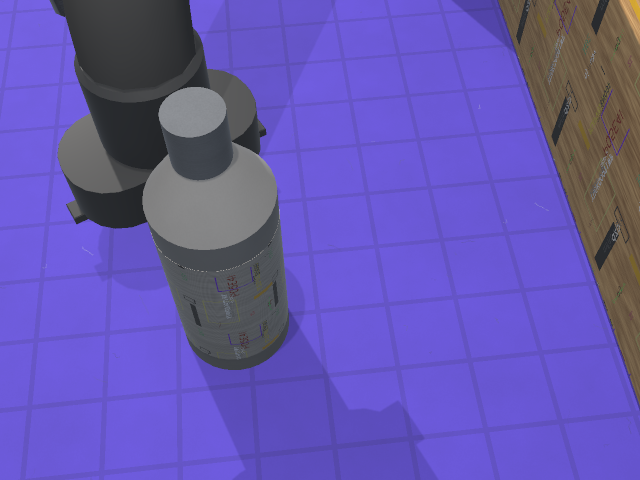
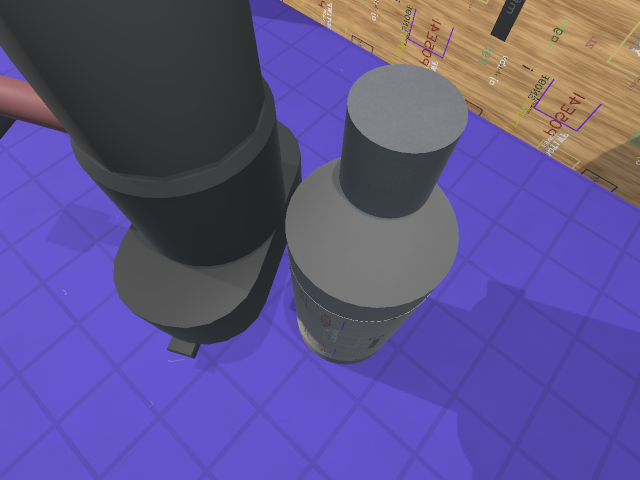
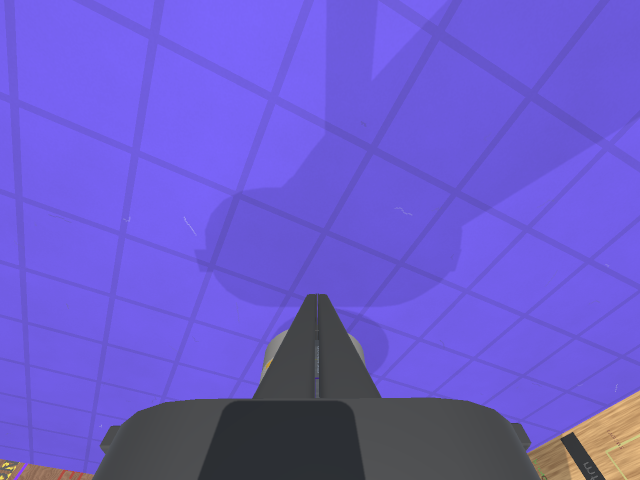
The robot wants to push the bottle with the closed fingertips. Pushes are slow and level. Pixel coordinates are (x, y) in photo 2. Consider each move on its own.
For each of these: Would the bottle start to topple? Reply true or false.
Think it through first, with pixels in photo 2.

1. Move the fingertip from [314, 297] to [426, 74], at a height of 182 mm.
Center of mass: [355, 276]
The push is 182 mm up, and the edge of the base is 32 mm past the center of mass.
Tipping takes table friction over about 0.2, and most tables have more.
Answer: true

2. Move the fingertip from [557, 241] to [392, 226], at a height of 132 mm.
Center of mass: [355, 276]
The push is 132 mm up, and the edge of the base is 32 mm past the center of mass.
Tipping takes table friction over about 0.2, and most tables have more.
Answer: true
